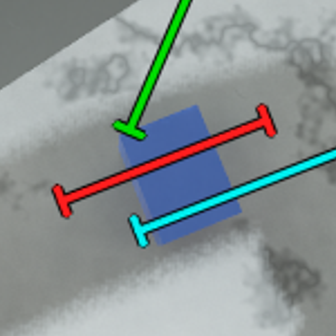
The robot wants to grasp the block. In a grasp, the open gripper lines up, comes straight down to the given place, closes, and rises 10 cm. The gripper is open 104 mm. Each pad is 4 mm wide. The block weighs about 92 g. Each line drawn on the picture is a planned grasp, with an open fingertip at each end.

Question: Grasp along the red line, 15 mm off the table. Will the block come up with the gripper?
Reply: Yes.
